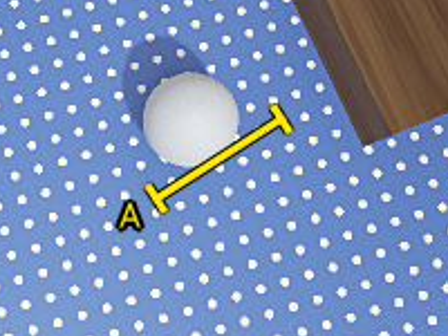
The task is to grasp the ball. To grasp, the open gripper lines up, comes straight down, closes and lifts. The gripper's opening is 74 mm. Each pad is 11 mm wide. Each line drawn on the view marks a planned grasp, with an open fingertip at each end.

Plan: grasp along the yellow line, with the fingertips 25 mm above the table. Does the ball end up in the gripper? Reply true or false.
false
